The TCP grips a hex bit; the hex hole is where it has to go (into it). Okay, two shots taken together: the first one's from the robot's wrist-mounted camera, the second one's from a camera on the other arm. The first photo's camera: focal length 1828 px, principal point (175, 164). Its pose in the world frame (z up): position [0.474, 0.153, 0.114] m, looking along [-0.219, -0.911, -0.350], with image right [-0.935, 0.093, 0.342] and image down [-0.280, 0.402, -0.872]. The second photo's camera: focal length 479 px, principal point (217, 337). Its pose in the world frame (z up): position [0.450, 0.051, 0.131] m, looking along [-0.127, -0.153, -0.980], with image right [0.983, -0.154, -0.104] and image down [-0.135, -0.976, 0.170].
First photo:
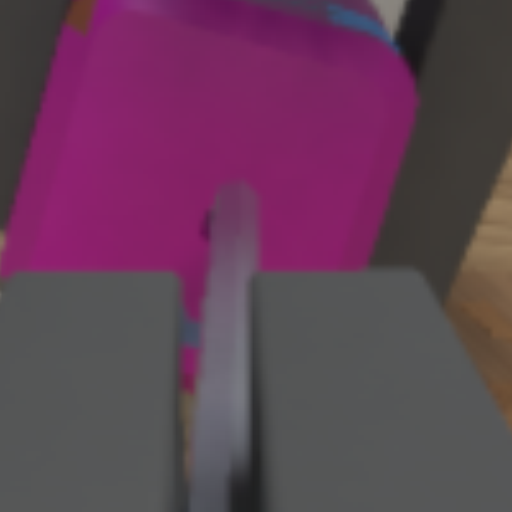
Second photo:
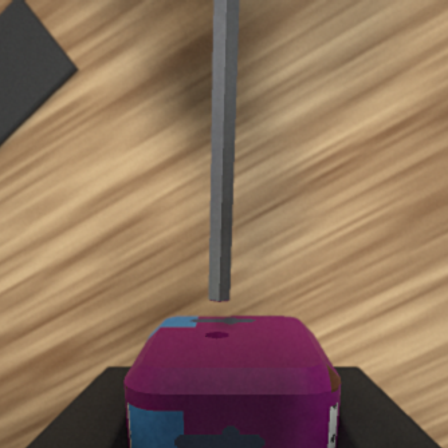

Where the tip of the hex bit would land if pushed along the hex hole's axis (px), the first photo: (234, 178)
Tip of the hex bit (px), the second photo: (219, 299)
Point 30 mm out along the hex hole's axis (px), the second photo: (214, 90)
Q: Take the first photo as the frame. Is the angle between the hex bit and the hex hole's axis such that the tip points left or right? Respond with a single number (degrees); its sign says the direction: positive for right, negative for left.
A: 2
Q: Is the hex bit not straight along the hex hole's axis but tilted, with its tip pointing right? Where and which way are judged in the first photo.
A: Yes
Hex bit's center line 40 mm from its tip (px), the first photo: (222, 433)
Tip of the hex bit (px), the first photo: (235, 201)
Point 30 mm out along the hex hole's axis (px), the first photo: (230, 392)
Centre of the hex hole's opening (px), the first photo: (225, 228)
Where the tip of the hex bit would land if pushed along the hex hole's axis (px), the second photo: (219, 342)
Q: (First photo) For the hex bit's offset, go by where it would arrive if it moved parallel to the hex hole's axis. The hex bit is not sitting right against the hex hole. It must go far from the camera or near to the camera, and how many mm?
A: Far from the camera, by 3.5 mm.
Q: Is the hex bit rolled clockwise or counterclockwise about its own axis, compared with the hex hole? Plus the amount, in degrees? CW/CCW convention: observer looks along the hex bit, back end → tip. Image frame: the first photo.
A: Can't tell exactly from this view: probably between 4° clockwise and 24° counterclockwise. I'd look again from closer, or from another side.
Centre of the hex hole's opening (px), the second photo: (217, 334)
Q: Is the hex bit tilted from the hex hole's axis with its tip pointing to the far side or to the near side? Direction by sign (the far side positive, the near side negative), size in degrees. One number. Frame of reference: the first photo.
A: 1
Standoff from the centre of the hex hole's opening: 0.0056 m
